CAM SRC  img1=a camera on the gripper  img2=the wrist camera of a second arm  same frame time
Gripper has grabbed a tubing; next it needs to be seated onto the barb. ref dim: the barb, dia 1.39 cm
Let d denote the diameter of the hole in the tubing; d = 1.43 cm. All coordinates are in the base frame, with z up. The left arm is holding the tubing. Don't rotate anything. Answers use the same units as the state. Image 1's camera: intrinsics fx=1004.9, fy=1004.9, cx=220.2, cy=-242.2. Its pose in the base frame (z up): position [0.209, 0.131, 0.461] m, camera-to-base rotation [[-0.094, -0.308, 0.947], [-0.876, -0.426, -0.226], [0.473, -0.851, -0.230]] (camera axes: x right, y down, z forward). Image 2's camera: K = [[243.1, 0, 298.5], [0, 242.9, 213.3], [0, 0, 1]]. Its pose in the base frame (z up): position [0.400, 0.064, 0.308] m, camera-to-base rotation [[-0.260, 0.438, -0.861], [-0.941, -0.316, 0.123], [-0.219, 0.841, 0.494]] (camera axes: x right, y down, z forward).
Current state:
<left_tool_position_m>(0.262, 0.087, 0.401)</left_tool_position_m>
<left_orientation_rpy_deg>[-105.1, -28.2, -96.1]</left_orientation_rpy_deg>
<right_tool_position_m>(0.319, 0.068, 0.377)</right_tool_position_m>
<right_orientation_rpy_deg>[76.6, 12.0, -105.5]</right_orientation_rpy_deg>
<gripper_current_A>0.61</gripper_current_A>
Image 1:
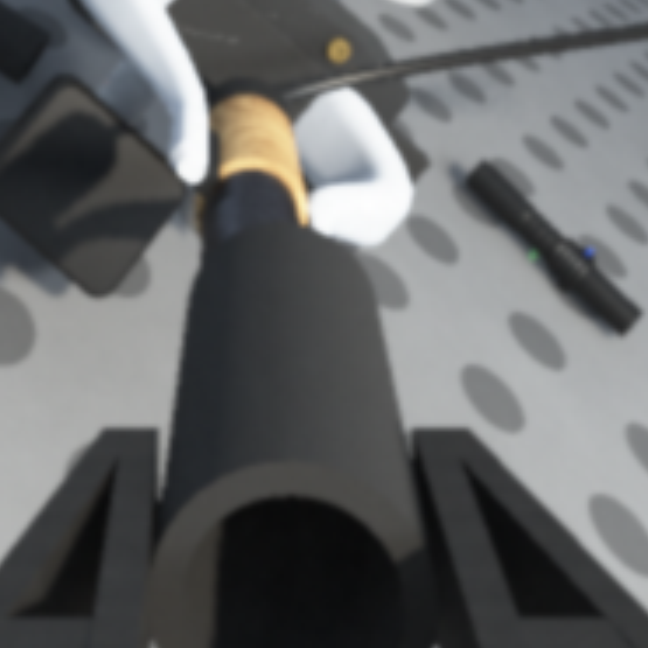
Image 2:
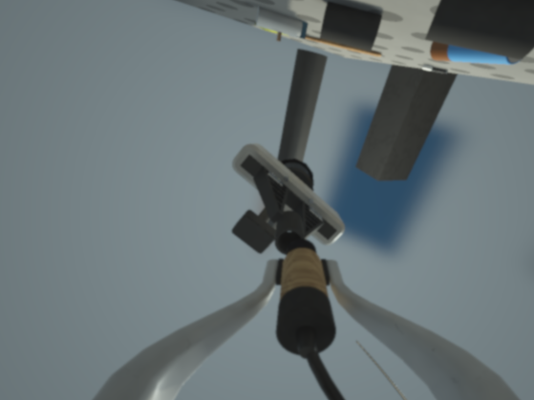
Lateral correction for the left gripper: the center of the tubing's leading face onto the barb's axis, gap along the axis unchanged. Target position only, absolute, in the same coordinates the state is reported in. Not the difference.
(0.259, 0.084, 0.391)

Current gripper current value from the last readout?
0.61 A
